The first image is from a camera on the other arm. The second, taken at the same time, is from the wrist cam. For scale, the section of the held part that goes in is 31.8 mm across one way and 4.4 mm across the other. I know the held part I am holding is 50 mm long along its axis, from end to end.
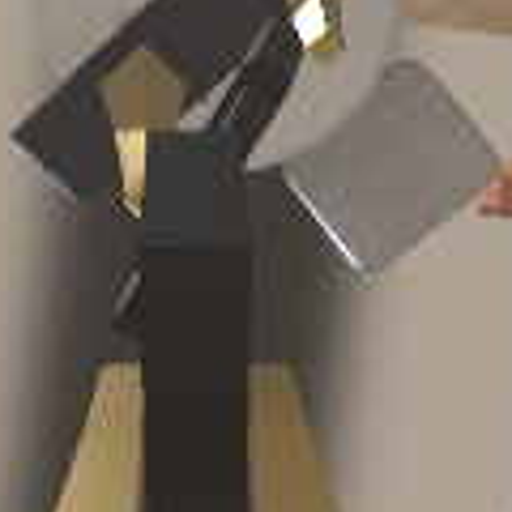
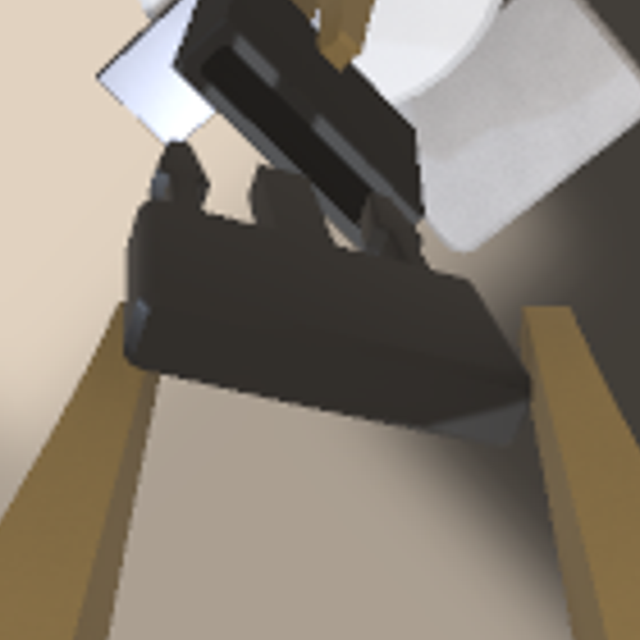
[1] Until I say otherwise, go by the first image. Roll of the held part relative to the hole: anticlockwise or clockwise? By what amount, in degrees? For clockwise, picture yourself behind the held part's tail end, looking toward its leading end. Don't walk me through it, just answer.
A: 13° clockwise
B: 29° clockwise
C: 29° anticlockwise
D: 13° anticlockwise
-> C
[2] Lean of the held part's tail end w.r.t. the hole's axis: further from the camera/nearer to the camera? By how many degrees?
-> nearer, 1°
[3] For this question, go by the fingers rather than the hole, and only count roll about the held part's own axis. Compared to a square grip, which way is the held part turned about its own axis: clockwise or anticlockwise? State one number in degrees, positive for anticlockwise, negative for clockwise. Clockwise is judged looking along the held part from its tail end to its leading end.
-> -18
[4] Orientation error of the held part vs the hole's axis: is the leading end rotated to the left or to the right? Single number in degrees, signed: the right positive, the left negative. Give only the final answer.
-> -11
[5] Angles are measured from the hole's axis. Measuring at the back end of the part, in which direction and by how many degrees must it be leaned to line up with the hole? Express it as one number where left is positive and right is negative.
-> +11°
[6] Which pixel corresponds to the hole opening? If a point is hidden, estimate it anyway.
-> (194, 281)
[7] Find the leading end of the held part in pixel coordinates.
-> (172, 252)
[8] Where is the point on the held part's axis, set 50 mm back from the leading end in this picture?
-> (237, 114)
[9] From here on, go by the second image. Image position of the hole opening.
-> (300, 144)
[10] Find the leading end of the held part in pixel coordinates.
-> (277, 184)
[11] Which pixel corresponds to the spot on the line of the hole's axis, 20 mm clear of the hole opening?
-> (294, 217)
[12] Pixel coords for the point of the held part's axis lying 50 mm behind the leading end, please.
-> (338, 377)
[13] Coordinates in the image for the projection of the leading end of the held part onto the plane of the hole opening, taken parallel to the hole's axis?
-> (281, 153)
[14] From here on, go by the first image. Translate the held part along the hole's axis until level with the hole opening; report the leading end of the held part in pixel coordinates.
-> (171, 287)
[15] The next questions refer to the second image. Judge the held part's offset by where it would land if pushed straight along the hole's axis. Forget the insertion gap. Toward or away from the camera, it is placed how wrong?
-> Too far away from the camera
